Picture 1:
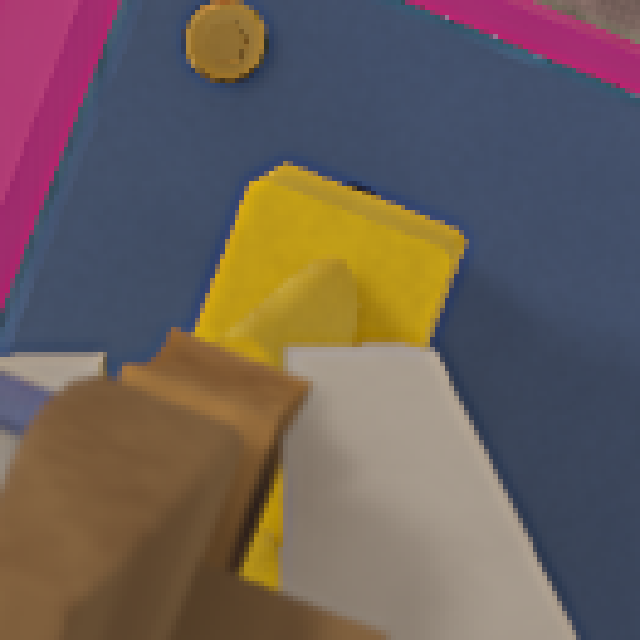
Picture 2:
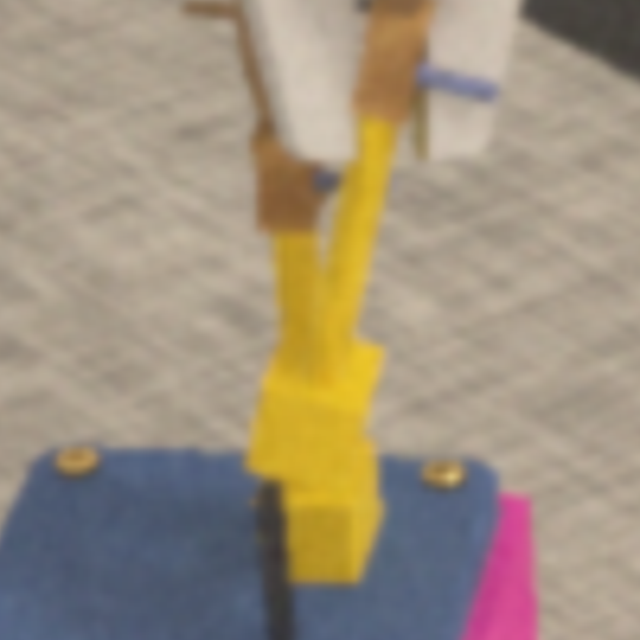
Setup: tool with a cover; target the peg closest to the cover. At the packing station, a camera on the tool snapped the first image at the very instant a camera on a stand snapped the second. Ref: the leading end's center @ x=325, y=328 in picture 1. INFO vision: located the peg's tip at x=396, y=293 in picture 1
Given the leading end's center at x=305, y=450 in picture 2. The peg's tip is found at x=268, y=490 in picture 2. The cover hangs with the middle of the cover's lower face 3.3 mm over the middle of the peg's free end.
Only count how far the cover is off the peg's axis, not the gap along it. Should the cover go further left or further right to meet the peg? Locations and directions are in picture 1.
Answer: right
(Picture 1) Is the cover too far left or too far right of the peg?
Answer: left
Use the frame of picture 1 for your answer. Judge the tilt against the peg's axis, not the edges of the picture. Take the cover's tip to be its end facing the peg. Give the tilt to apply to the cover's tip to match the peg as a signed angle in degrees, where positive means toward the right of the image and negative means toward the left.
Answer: -15°
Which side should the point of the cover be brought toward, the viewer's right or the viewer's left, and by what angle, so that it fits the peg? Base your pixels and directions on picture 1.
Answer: The viewer's left, 15°
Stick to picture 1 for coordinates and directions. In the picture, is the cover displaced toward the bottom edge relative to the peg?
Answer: Yes
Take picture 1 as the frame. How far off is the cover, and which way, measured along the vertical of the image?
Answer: 1.0 mm toward the bottom
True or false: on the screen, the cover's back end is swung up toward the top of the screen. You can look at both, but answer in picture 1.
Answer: True
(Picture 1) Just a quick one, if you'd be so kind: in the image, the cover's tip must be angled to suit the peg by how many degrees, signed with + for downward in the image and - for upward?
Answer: -4°
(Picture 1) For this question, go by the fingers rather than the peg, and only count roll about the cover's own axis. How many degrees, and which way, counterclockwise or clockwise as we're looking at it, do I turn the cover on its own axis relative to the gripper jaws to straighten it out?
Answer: 22 degrees counterclockwise
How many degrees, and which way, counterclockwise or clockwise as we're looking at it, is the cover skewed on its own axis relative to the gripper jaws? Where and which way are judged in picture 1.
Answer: 22 degrees clockwise
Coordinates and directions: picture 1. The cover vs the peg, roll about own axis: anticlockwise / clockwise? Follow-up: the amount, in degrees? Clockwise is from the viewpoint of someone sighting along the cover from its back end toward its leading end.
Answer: 1° anticlockwise
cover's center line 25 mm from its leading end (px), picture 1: x=254, y=403
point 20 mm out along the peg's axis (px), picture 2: x=252, y=308
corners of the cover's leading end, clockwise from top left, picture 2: x=267, y=404, x=366, y=429, x=344, y=496, x=242, y=471
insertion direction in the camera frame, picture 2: [0.01, 0.85, 0.52]
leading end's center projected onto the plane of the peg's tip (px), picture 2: x=307, y=479
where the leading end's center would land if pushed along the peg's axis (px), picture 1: x=316, y=316
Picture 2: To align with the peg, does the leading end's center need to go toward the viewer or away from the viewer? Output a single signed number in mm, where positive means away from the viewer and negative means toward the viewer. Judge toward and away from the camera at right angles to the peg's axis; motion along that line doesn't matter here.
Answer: -1.6
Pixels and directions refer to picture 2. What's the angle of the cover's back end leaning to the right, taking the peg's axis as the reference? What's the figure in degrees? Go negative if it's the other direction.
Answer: 15
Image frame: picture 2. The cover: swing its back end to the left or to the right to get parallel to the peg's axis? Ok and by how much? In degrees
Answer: 15° left
